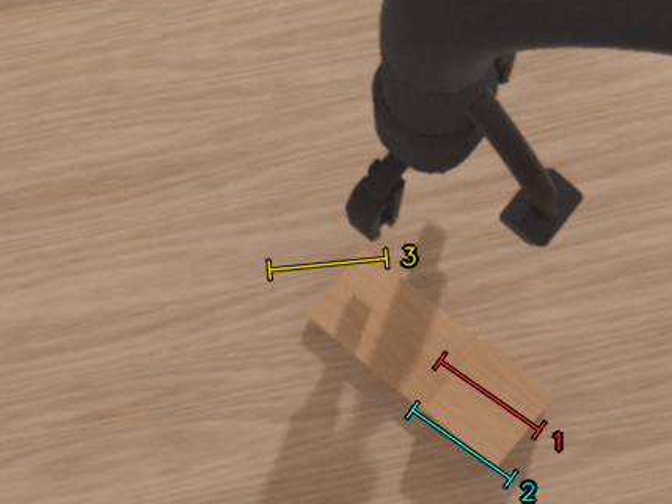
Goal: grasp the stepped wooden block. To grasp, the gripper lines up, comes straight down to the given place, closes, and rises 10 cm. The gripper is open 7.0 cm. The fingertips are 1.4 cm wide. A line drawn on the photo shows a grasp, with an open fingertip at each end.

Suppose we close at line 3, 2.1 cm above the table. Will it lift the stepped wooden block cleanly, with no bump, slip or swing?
No
